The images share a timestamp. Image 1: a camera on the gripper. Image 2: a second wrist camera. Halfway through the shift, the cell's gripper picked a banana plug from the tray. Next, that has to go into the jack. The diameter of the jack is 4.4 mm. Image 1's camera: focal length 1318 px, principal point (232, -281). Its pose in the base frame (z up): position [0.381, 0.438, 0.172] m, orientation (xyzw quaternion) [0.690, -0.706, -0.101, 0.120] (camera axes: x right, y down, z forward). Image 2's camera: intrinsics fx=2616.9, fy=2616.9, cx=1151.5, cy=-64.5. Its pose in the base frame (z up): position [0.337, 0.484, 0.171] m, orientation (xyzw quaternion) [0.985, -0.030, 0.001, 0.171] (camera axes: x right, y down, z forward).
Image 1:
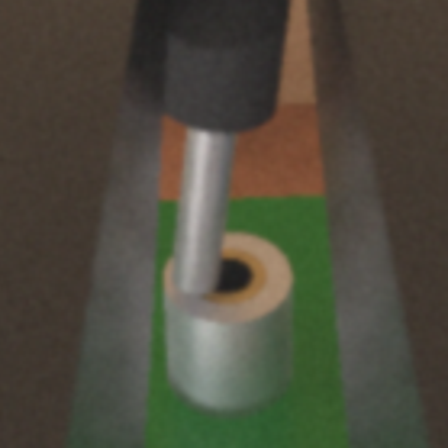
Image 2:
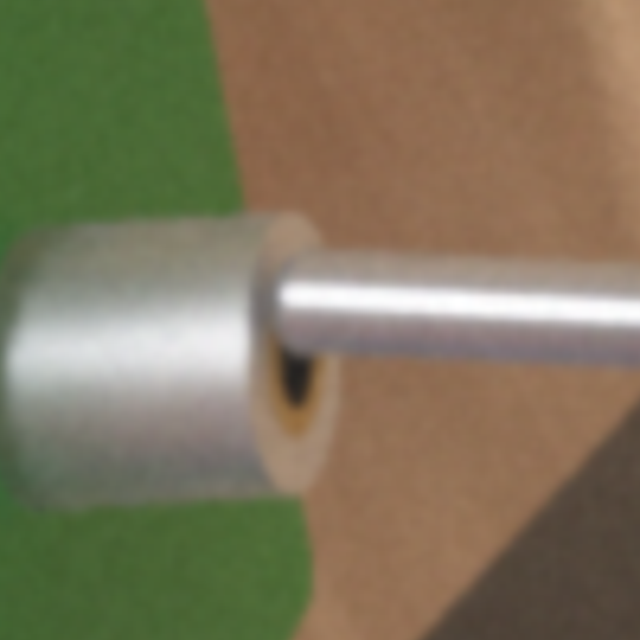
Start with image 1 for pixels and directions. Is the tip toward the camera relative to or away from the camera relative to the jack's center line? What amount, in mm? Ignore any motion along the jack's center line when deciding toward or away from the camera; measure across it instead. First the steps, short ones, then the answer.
Image 1: tip at (194, 283), jack at (227, 276)
Image 2: tip at (282, 299), jack at (295, 352)
Let g be the gap along the axis, d the offset away from image 1's camera, and s the offset to the right in image 1
s ≈ -2.8 mm
In image 1 it looks -0.5 mm out along the axis: 0.76 g + 0.66 d + 0.01 s = -0.5
In image 2 it looks -0.4 mm out along the axis: 0.95 g + 0.29 d + 0.15 s = -0.4
Solving: g = 0.4 mm, d = -1.1 mm
Answer: 1.1 mm toward

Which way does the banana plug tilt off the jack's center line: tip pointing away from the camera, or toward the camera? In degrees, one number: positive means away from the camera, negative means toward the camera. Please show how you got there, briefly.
Tip at (194, 283)
20 mm back along its center line: (218, 75)
If it were straight, that would be at (187, 75)
The difference has a component of 0.7 px away from the camera
At about 7.19 px/mm, that's 0.7 / 7.19 = 0.1 mm
Its rear end leans asin(0.1 / 20) = 0° that way
Answer: 0

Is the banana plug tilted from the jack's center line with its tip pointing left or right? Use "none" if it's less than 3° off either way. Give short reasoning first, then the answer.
Tip at (194, 283)
20 mm back along its center line: (218, 75)
If it were straight, that would be at (187, 75)
The difference has a component of 31.5 px right
At about 12.72 px/mm, that's 31.5 / 12.72 = 2.5 mm
Its rear end leans asin(2.5 / 20) = 7° that way, so its tip points left
Answer: left

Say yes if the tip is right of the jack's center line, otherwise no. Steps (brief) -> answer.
Tip at (194, 283), jack at (227, 276)
Gap along the axis ≈ 0.3 mm
Pushed straight in, it lands at (194, 285)
Its miss has a component of 33.4 px left
Scale that way ≈ 11.95 px/mm
Offset = 33.4 / 11.95 = 2.8 mm
Answer: no

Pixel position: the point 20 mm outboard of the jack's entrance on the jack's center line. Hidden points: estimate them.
(222, 69)

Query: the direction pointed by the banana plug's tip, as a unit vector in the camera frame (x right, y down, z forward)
[-0.11, 0.95, 0.30]

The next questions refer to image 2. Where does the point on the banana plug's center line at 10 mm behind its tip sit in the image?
(549, 312)

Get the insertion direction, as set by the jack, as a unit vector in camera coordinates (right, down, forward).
[-1.00, 0.06, 0.01]

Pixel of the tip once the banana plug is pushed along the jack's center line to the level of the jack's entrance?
(275, 299)
